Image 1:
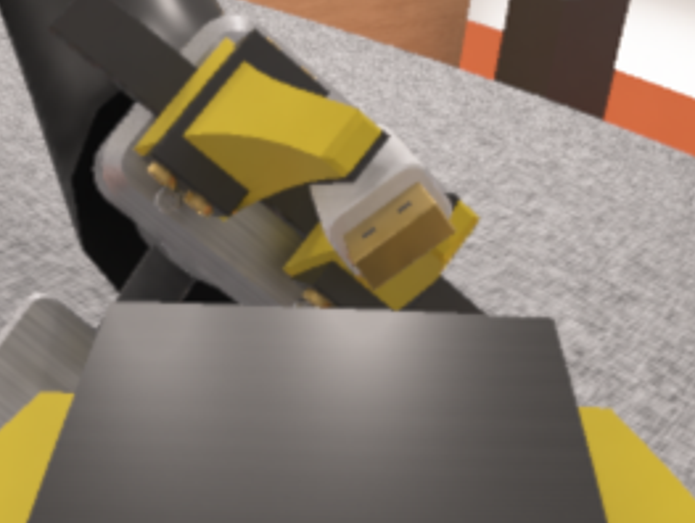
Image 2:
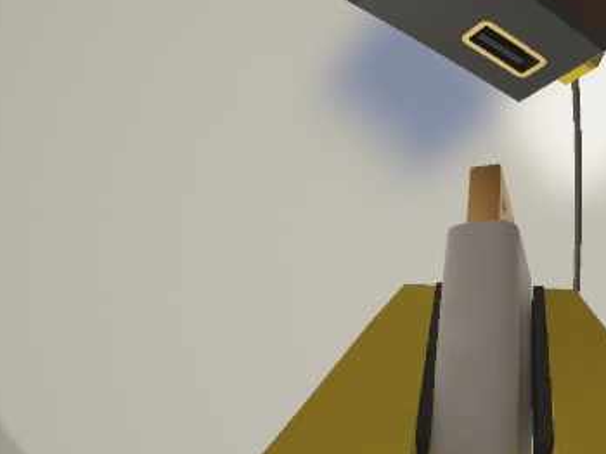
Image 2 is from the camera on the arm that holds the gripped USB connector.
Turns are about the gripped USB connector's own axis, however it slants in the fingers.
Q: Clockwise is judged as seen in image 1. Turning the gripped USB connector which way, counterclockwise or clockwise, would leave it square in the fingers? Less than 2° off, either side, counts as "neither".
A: Counterclockwise
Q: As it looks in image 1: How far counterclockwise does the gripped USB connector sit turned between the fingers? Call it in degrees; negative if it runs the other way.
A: -12
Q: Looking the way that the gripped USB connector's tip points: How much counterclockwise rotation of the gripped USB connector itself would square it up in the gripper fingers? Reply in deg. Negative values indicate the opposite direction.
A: -12
